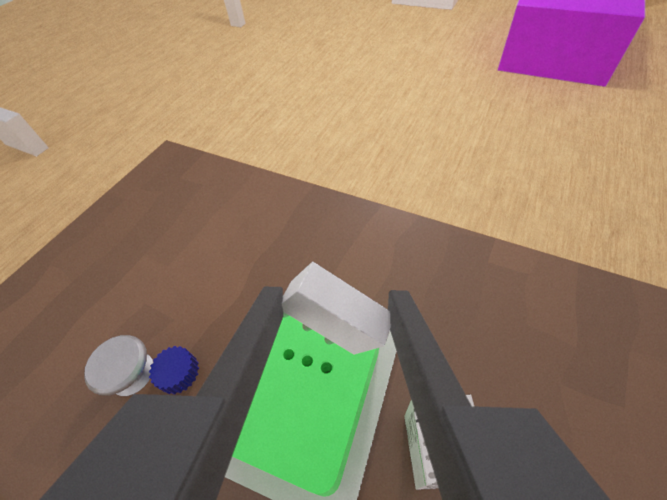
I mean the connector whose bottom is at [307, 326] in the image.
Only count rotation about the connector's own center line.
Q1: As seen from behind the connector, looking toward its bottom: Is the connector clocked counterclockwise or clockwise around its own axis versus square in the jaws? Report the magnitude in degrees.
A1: 23 degrees clockwise
